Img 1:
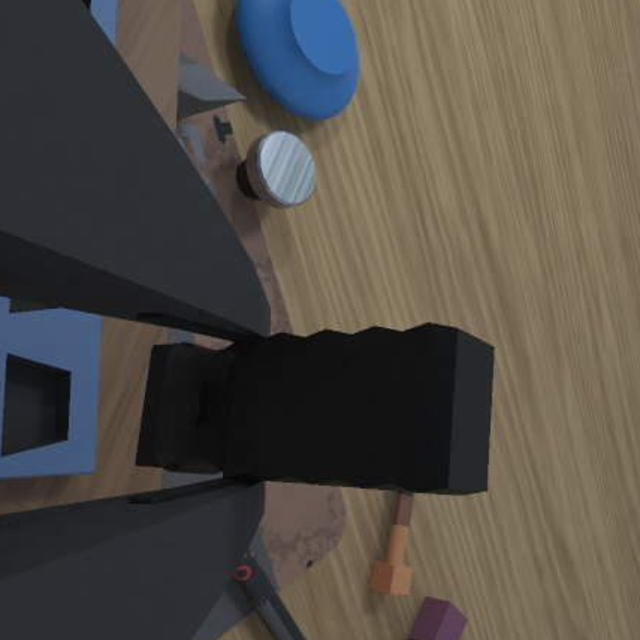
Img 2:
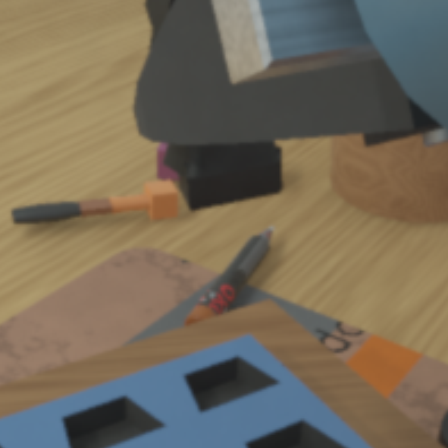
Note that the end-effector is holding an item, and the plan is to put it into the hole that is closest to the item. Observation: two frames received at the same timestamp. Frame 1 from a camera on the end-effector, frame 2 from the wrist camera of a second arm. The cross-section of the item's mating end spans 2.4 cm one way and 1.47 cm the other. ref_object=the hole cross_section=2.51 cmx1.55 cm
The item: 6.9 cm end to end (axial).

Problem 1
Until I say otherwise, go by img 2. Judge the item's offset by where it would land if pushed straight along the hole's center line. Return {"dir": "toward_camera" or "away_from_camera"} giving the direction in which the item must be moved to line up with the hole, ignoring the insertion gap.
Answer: {"dir": "toward_camera"}
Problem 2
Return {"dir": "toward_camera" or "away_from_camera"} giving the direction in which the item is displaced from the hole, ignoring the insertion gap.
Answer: {"dir": "away_from_camera"}
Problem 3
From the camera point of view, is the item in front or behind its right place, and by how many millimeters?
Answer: Behind, 5.1 mm
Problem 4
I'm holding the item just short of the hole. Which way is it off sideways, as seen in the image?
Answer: Left.
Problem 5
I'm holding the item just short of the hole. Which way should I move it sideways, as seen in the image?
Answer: Right.
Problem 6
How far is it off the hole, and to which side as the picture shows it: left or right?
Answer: 2.8 mm to the left
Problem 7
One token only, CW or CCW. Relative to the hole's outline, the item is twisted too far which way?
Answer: CW
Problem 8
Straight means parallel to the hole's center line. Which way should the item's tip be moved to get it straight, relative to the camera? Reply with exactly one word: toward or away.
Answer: away
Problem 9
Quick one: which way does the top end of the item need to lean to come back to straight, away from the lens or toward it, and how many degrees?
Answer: Toward the lens, 8°
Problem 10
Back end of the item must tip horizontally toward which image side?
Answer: Right
